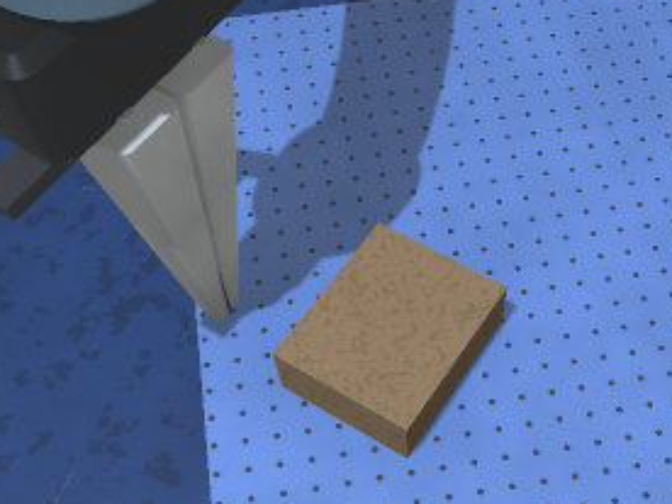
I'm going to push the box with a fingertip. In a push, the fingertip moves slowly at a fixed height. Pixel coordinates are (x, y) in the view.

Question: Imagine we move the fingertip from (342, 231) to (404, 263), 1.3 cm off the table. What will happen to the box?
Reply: It slides, and turns clockwise by about 15° (seen from above).
